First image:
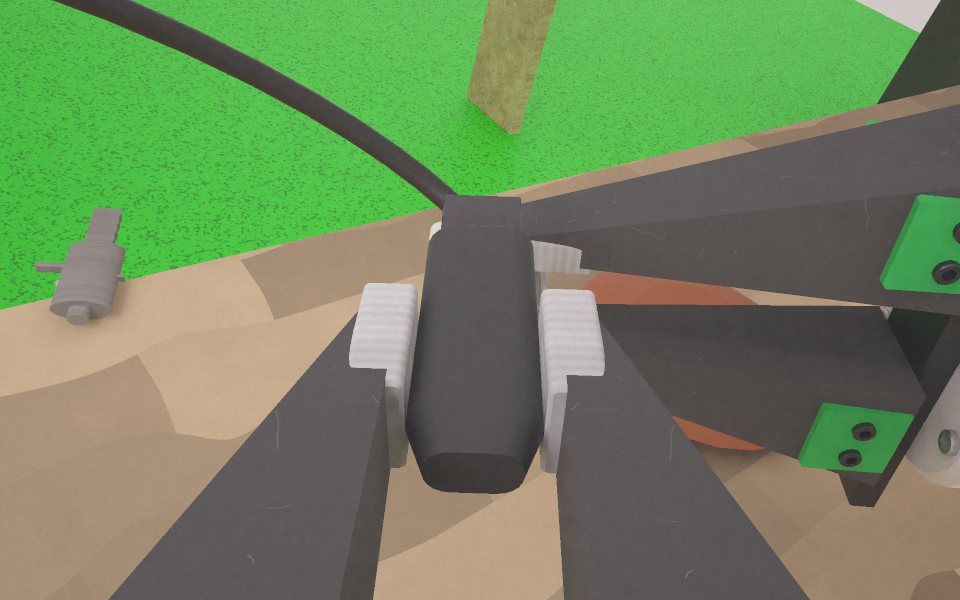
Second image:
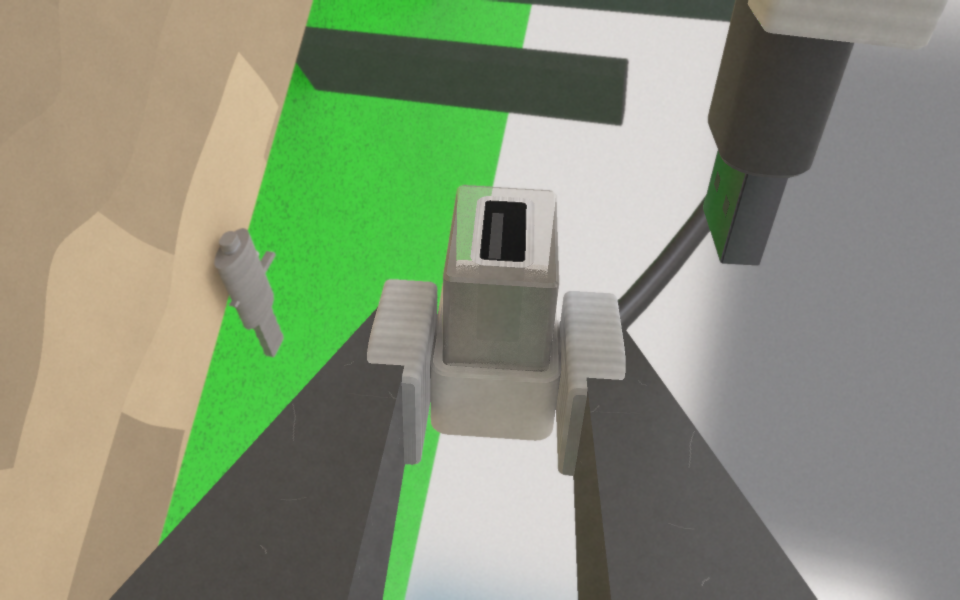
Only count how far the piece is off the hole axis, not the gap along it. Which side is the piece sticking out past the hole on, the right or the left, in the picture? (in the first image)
left
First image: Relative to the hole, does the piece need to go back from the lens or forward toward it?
Back from the lens, 26.7 mm.
